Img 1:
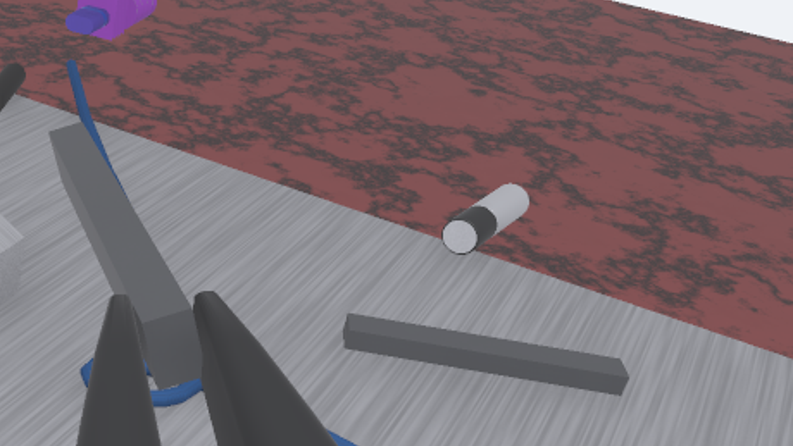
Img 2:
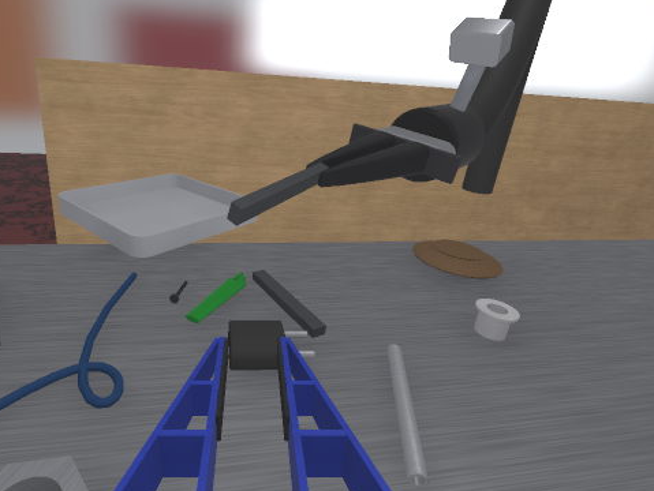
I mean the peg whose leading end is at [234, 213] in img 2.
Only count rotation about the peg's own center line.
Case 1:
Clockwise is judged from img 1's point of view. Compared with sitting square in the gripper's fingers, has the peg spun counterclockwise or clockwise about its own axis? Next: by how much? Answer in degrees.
13° counterclockwise
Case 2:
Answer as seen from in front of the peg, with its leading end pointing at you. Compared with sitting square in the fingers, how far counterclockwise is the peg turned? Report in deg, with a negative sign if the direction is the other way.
-13
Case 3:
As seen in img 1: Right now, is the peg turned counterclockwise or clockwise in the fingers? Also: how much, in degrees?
13° counterclockwise
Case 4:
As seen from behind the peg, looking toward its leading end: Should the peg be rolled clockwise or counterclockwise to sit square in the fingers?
Clockwise
